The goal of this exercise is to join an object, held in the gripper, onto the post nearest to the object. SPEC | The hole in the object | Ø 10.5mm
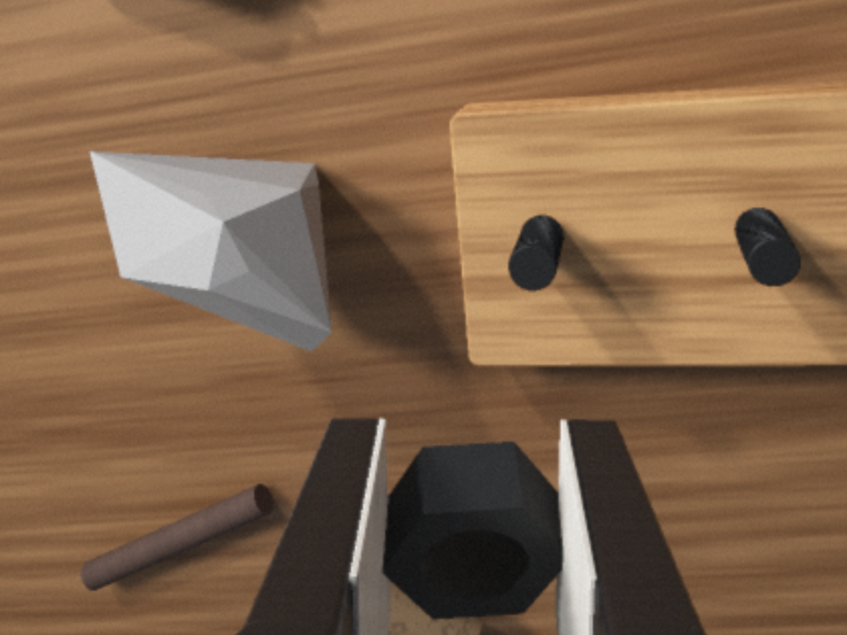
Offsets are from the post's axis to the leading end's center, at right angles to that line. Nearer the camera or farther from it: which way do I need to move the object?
Farther from it.
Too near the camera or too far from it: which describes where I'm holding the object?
Too near the camera.
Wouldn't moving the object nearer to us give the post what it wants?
No
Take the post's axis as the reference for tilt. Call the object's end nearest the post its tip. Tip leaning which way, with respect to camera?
Toward the camera.
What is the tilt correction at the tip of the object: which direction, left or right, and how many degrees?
Right, 16°
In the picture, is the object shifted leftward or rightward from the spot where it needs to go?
It's shifted rightward.
